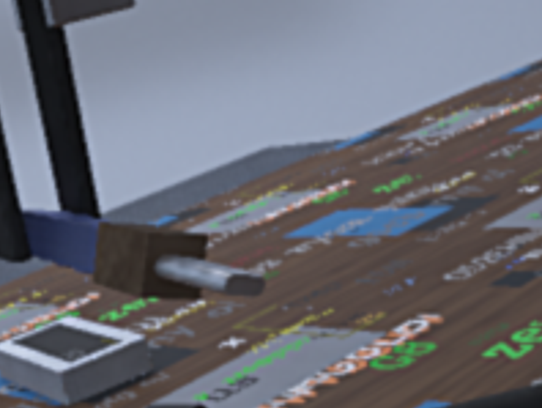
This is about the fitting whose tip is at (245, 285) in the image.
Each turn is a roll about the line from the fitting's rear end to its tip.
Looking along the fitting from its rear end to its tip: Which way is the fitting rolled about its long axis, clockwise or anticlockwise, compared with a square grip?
anticlockwise
